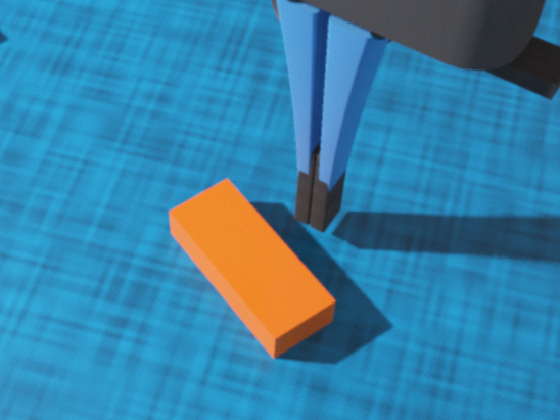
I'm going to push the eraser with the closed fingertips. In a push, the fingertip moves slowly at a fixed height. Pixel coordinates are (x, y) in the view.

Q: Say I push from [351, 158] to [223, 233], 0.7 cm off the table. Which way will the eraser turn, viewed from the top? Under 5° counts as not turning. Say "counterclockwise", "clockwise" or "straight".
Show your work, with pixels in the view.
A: In the view, it goes mostly left.
The center of mass is at [249, 265].
The push's line passes above the center of mass.
Pushing left, above the center of mass, turns it counterclockwise.
Answer: counterclockwise
